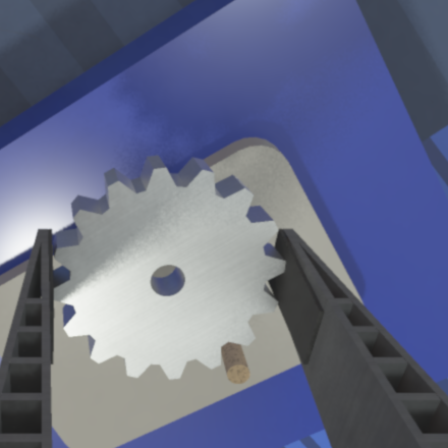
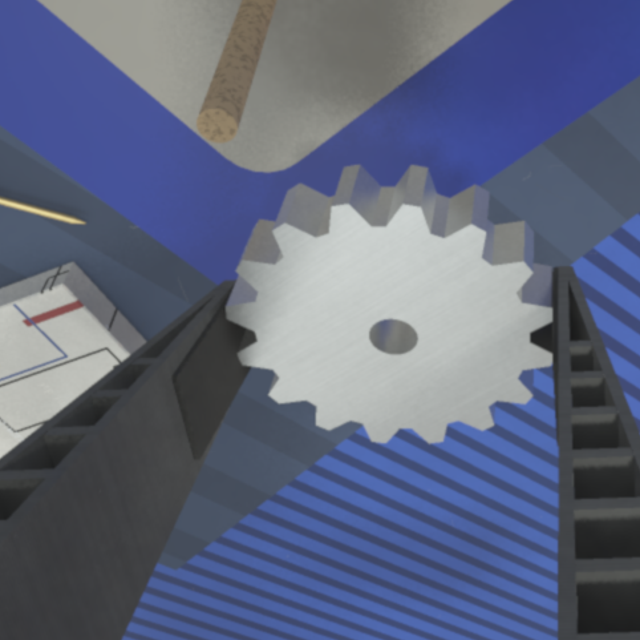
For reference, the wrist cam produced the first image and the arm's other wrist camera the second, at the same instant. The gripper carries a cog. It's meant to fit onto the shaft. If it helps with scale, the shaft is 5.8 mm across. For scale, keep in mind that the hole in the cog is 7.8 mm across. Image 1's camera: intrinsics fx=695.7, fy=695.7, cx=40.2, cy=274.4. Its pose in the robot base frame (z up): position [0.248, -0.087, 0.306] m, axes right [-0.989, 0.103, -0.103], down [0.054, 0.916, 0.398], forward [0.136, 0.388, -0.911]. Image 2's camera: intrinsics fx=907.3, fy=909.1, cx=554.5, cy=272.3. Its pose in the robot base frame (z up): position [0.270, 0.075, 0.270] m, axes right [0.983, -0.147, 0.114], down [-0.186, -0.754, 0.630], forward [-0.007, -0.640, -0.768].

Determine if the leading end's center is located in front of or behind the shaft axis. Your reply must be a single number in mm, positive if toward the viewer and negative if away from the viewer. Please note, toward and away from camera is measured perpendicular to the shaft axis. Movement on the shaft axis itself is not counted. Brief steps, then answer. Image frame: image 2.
Image 2: leading end at [401, 294], shaft at [217, 126]
Image 1: leading end at [160, 262], shaft at [238, 374]
Let g be the gap along the axis, d the offset away from image 2's camera, and s the offset to the right in image 2
s ≈ 31.7 mm
In image 2 it looks 16.5 mm out along the axis: 0.53 g + 0.83 d - 0.17 s = 16.5
In image 1 it looks -29.6 mm out along the axis: 0.54 g - 0.66 d - 0.53 s = -29.6
Solving: g = 4.8 mm, d = 23.3 mm
Final answer: -23.3
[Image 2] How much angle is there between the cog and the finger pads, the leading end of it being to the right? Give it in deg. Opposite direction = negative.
0
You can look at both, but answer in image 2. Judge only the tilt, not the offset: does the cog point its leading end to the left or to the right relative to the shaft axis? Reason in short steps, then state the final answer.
Leading end at [401, 294]
10 mm back along its center line: [393, 335]
If it were straight, that would be at [400, 335]
The difference has a component of 6.4 px to the left
At about 6.28 px/mm, that's 6.4 / 6.28 = 1.0 mm
Its rear end leans asin(1.0 / 10) = 6° that way, so its leading end points to the right
Final answer: Right
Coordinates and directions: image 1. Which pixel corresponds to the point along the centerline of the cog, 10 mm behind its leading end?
[167, 280]
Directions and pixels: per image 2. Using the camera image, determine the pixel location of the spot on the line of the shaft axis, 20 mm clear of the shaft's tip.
[190, 203]
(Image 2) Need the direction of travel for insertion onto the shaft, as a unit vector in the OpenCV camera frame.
[-0.11, -0.63, 0.77]
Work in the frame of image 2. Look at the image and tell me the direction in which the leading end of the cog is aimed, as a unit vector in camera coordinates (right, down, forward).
[-0.01, -0.63, 0.78]
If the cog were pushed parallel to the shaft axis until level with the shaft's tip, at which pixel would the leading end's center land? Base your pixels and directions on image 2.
[401, 277]
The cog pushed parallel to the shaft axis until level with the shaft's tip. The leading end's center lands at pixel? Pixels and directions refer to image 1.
[159, 255]
